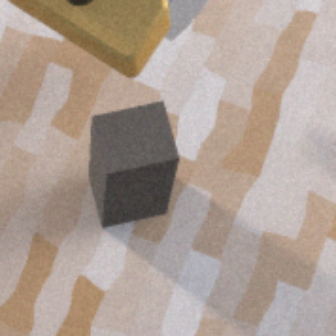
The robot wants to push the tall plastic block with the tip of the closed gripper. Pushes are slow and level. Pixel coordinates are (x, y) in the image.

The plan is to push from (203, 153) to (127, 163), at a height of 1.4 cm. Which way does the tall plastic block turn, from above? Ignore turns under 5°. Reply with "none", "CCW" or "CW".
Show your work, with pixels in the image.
In the image, it goes mostly left.
The center of mass is at (131, 167). Projected to the push's height, it's at (128, 183).
The push's line passes above the center of mass.
Pushing left, above the center of mass, turns it counterclockwise.
Answer: CCW
